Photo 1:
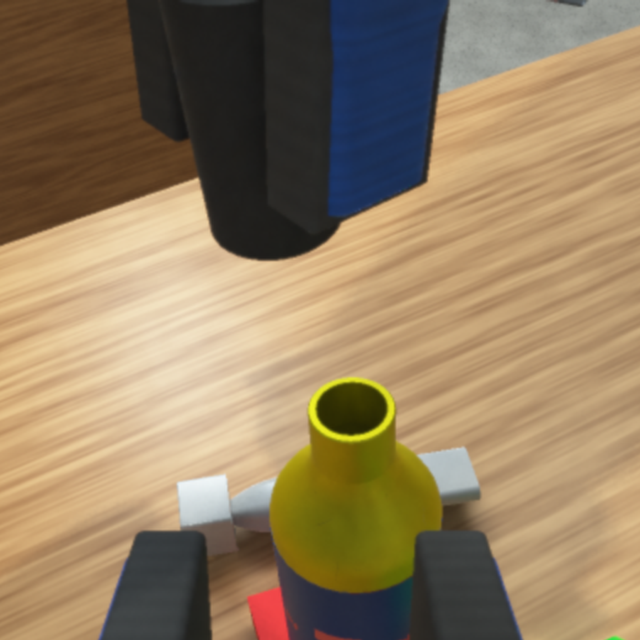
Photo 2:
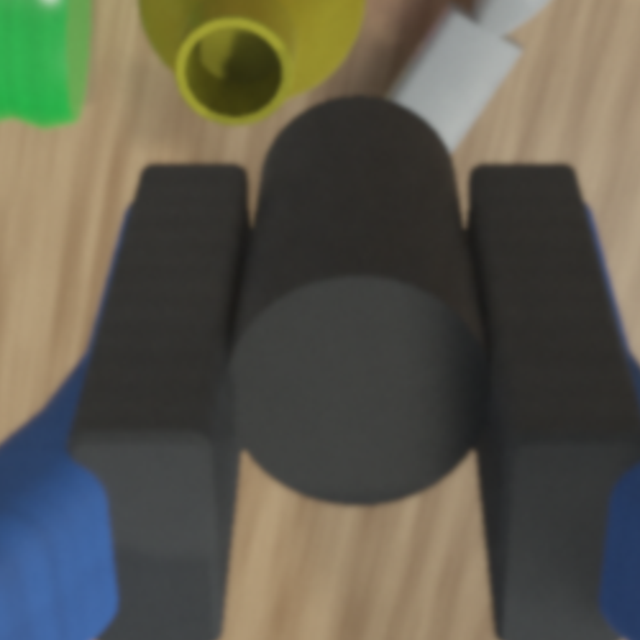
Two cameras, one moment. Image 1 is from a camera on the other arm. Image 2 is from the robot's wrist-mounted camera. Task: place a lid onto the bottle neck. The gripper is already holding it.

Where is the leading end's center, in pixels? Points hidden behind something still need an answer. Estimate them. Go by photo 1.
(276, 218)

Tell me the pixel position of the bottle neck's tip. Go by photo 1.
(351, 408)

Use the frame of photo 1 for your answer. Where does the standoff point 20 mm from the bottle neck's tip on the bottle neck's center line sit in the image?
(347, 296)

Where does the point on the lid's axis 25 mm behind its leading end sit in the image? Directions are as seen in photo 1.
(246, 17)

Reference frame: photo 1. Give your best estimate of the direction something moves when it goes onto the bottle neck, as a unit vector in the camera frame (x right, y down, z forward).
[0.06, 0.66, 0.75]

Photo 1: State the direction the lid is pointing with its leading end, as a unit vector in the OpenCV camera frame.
[0.09, 0.63, 0.77]

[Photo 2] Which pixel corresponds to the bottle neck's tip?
(233, 72)

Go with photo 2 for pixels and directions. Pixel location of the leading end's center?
(358, 185)

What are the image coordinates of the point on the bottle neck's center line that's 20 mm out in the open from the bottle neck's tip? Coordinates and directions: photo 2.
(213, 162)

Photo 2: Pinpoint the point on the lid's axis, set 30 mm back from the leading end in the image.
(358, 393)

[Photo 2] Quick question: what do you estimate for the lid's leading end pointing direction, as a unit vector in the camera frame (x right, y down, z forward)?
[0.00, -0.30, 0.95]

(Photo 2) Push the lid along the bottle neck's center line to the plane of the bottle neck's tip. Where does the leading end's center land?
(358, 70)

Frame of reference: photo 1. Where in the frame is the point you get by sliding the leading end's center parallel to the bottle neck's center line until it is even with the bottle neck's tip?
(291, 361)

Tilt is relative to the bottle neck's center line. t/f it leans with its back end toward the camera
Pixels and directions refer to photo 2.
true

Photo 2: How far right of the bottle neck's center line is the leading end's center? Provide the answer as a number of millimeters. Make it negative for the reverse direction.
+12.5

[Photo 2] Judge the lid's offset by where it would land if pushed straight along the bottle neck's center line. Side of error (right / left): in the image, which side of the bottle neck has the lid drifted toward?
Right

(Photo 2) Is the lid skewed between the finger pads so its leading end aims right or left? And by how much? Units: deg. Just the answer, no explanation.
0 degrees

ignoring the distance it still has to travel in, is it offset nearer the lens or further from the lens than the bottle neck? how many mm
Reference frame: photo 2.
nearer the lens, 1.8 mm

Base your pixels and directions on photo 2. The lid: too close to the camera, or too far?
Too close
